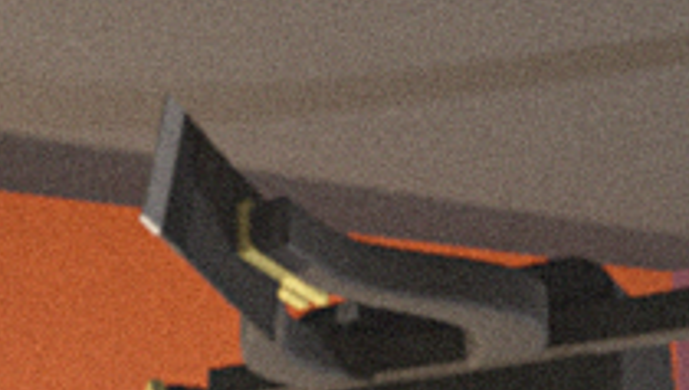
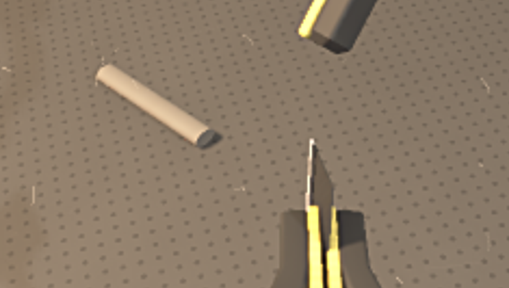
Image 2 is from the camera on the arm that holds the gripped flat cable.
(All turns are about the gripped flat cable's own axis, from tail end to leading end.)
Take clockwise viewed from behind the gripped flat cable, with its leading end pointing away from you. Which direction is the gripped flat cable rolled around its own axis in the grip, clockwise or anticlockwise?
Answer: clockwise
